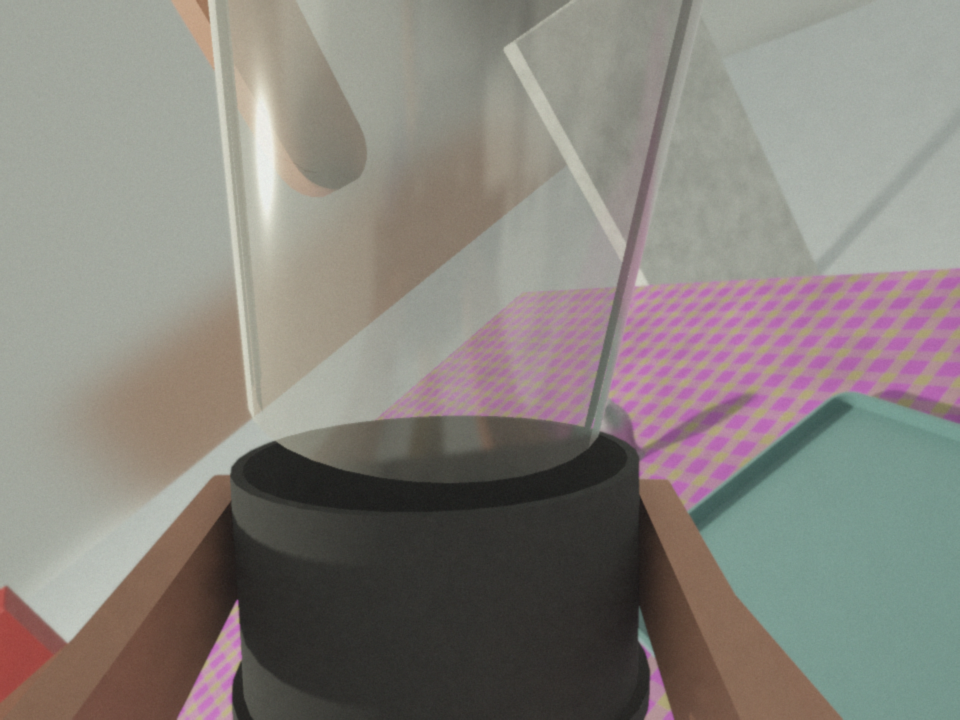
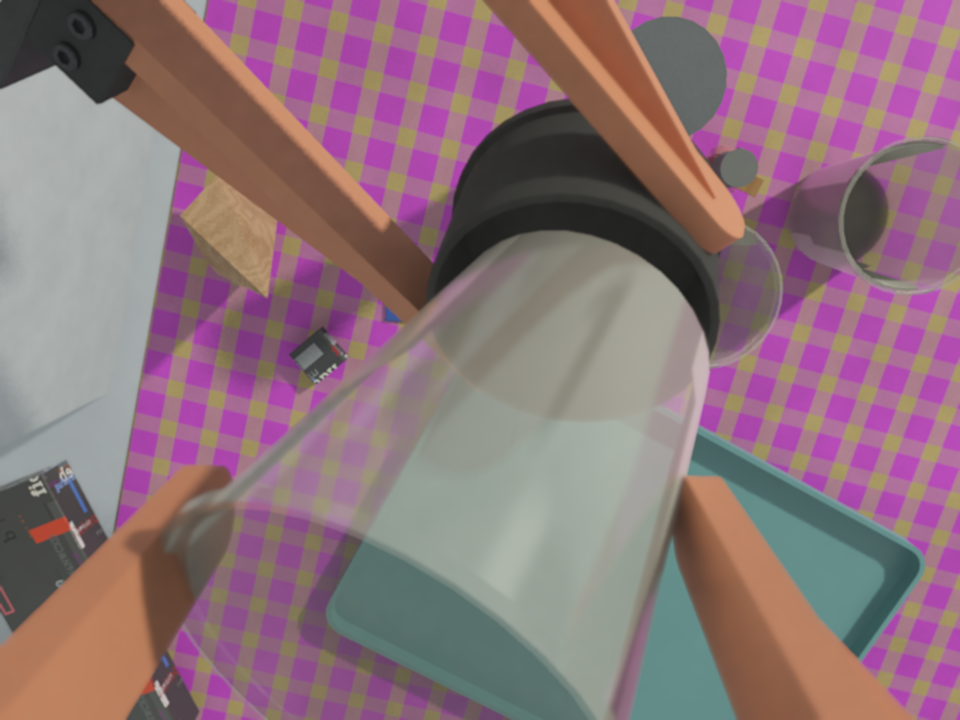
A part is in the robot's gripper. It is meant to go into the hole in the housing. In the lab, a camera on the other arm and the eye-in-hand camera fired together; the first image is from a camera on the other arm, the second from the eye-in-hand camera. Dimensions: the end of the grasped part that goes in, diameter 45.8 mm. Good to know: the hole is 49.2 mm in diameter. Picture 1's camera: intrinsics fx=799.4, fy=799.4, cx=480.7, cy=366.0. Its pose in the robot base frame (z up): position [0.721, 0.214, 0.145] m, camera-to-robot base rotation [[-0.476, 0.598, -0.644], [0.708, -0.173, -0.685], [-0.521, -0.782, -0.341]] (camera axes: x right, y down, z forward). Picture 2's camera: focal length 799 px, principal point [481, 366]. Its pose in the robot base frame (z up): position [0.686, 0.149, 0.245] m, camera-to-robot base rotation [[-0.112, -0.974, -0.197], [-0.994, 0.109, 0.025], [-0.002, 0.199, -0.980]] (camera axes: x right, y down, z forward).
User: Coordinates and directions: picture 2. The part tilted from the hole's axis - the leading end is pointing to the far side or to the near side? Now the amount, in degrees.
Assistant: 3° to the far side
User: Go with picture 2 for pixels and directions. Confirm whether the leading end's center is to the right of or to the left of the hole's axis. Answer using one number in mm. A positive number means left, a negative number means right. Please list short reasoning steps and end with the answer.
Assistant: Leading end at [574, 350], hole at [567, 321]
Gap along the axis ≈ 7.1 mm
Pushed straight in, it lands at [578, 324]
Its miss has a component of 11.0 px right
Scale that way ≈ 5.63 px/mm
Offset = 11.0 / 5.63 = 2.0 mm
Final answer: -2.0
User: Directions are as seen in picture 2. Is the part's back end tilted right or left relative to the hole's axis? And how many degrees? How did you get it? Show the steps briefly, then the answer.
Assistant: Leading end at [574, 350]
50 mm back along its center line: [443, 570]
If it were straight, that would be at [531, 610]
The difference has a component of 93.4 px left
At about 7.81 px/mm, that's 93.4 / 7.81 = 12.0 mm
Its back end leans asin(12.0 / 50) = 14° that way, so its leading end points right
Final answer: 14° left
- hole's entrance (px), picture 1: [437, 453]
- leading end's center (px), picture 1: [428, 398]
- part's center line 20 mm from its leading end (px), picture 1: [438, 249]
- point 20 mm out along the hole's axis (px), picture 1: [432, 301]
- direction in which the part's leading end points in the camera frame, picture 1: [-0.09, 0.93, 0.34]
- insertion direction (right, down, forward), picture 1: [0.02, 0.99, 0.13]
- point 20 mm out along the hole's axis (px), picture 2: [553, 400]
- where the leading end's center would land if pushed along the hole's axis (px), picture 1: [429, 450]
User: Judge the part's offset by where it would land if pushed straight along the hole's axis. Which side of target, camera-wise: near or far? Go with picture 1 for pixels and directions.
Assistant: Far.
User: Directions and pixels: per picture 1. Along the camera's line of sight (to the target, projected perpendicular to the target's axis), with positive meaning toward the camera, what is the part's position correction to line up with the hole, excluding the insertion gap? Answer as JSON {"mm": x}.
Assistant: {"mm": 1.7}
